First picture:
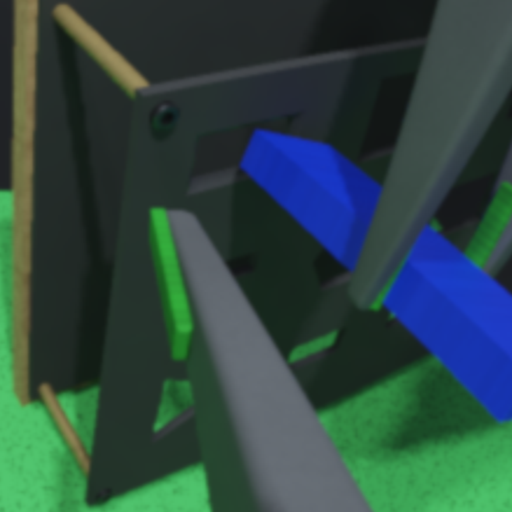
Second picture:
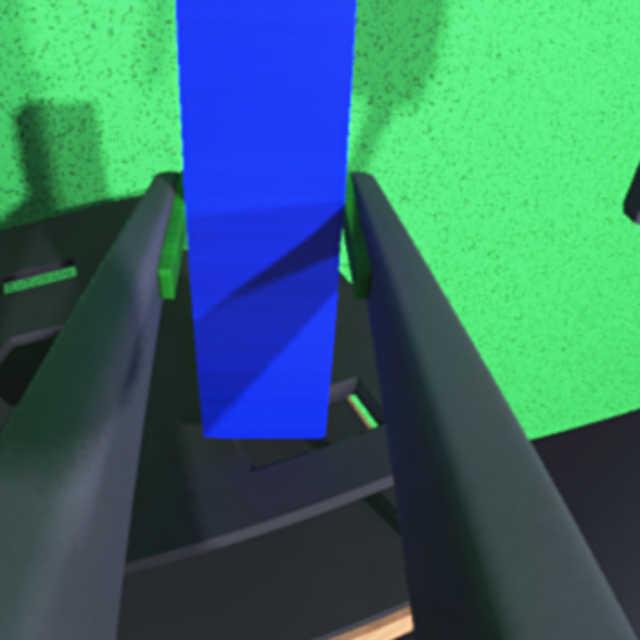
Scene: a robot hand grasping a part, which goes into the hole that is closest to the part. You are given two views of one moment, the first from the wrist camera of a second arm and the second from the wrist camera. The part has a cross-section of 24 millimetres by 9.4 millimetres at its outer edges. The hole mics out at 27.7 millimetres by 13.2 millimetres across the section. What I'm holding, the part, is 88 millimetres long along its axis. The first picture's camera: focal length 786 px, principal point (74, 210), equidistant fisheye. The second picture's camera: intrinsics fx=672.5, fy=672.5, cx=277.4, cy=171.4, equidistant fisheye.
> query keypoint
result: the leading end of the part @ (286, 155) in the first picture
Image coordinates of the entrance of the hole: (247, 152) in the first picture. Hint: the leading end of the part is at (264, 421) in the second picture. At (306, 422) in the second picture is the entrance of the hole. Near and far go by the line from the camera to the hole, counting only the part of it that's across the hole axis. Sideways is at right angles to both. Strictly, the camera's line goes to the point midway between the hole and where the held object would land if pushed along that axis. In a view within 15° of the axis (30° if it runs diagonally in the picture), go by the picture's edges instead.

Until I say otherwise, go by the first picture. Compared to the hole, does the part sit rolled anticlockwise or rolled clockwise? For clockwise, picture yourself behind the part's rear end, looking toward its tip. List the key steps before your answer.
Across its tip, its midline runs from (278, 172) to (293, 137)
Matched to the hole, that would run from (283, 172) to (288, 137)
So it's rolled about 19° clockwise
=> clockwise
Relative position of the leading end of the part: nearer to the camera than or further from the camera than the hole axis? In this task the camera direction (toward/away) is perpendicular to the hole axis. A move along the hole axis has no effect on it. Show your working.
The first picture: tip at (286, 155), hole at (247, 152)
The second picture: tip at (264, 421), hole at (306, 422)
Let g be the gap along the axis, d the offset away from the first picture's camera, and s the offset downward in the first picture
s ≈ -5.9 mm
In the first picture it looks 7.2 mm out along the axis: 0.79 g + 0.62 d + 0.01 s = 7.2
In the second picture it looks -8.6 mm across the axis (right is positive): -0.89 d + 0.45 s = -8.6
Solving: g = 3.9 mm, d = 6.7 mm
=> further
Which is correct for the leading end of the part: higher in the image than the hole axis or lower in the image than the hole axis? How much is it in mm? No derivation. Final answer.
5.9 mm higher
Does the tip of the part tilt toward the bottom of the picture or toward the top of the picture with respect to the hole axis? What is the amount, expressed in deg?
2° down
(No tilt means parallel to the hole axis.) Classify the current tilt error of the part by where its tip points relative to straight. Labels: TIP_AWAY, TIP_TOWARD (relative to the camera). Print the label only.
TIP_AWAY
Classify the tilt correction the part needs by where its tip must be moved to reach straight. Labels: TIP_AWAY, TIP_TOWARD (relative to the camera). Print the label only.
TIP_TOWARD
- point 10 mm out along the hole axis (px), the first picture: (271, 176)
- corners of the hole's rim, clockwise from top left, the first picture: (202, 140), (297, 119), (286, 162), (194, 187)
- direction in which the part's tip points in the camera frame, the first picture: [-0.34, -0.51, 0.79]
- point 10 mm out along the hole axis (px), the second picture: (302, 387)
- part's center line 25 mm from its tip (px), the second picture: (264, 330)
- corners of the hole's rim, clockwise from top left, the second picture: (235, 423), (353, 383), (380, 419), (254, 463)
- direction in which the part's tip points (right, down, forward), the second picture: [-0.01, 0.89, 0.47]
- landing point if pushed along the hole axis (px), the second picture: (266, 434)
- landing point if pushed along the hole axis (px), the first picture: (275, 145)
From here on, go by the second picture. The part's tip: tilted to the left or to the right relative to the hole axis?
left
